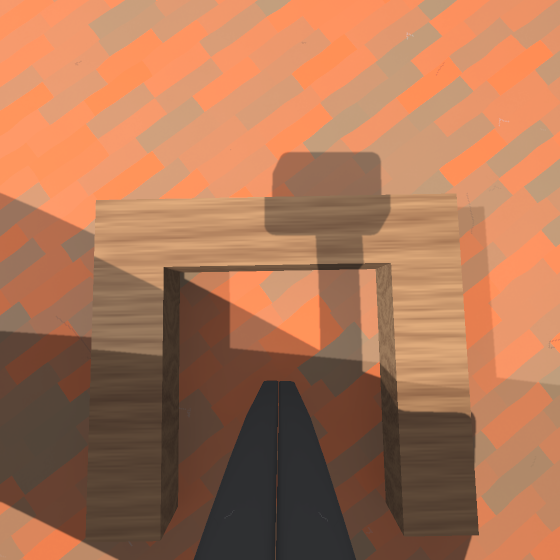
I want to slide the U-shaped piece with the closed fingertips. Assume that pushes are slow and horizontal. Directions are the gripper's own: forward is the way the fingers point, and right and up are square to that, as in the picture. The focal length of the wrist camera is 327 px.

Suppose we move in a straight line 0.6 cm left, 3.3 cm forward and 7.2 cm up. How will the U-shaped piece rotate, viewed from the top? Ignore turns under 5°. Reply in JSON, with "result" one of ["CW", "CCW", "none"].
{"result": "none"}
